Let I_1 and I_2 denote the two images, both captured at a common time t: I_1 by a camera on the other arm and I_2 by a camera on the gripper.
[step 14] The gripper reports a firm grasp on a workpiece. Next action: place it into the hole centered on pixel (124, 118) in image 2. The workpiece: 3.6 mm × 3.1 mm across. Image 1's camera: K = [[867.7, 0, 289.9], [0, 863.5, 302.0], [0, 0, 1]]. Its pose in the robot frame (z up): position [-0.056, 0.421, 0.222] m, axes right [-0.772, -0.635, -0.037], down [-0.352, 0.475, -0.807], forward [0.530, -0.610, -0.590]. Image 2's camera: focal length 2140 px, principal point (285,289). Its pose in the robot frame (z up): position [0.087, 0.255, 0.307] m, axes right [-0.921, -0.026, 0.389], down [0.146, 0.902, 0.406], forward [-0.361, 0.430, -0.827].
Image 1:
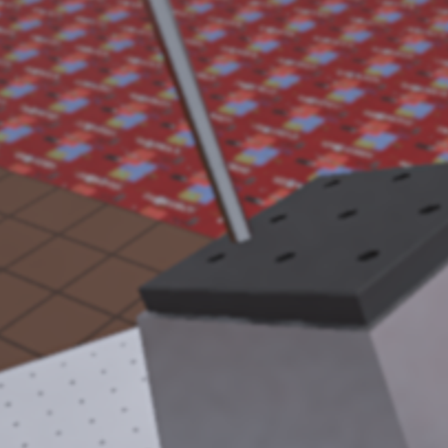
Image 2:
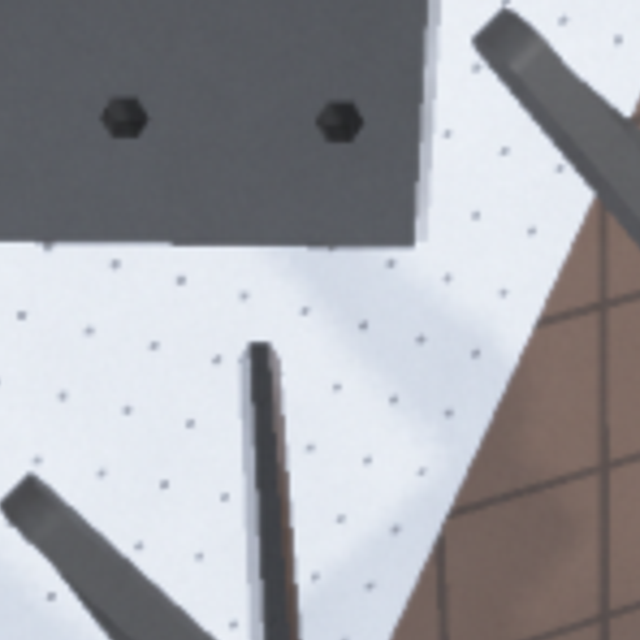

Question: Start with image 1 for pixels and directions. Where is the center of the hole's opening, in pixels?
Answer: (284,257)
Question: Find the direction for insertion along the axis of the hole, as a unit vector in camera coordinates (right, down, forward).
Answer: [0.32, 0.88, 0.35]
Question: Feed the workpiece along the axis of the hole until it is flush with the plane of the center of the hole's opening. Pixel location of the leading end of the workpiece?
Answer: (267,306)
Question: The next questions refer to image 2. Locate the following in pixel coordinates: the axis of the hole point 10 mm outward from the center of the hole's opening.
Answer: (118,160)
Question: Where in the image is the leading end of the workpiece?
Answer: (259,356)
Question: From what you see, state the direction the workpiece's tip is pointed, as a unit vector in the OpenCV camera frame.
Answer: [-0.04, -0.43, 0.90]
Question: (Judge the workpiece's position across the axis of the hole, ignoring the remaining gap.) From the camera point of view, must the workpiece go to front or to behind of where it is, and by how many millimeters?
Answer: To front, 17.1 mm
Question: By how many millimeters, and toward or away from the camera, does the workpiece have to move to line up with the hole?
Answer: 17.1 mm toward the camera.
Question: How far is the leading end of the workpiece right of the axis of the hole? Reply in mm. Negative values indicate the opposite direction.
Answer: 13.0
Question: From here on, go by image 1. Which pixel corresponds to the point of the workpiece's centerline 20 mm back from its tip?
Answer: (196,112)
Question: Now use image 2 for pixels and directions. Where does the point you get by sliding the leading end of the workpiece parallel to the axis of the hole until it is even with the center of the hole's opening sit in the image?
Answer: (258,299)
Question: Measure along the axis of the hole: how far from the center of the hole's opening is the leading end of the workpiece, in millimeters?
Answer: 11.6 mm
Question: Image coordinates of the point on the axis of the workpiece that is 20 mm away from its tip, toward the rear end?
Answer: (265,472)
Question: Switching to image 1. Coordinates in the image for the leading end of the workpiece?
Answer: (242,239)
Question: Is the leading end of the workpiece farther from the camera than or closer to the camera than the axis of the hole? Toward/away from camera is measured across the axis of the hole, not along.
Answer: Closer
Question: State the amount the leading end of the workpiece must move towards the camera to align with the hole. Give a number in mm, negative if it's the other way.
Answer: -20.8
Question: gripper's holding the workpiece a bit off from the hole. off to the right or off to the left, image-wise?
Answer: to the left
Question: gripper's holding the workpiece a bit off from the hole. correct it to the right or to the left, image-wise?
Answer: to the right
